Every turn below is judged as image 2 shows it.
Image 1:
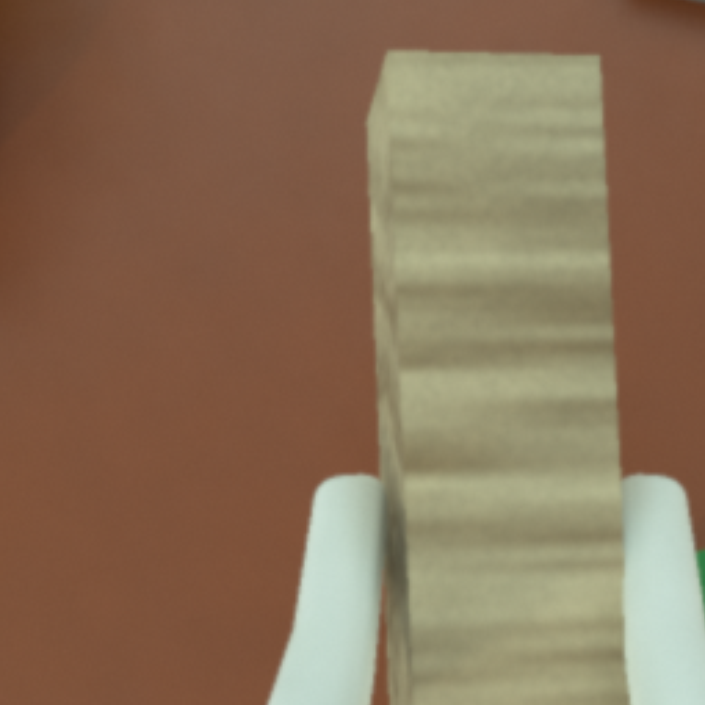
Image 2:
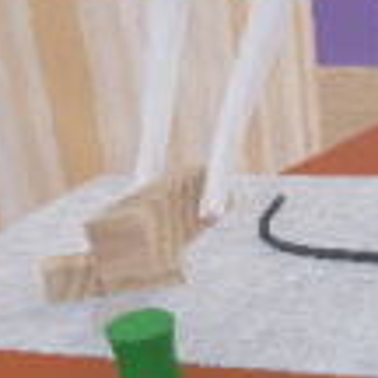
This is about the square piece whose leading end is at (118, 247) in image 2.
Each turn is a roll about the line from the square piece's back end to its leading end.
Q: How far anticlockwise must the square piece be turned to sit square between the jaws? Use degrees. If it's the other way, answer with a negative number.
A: -10
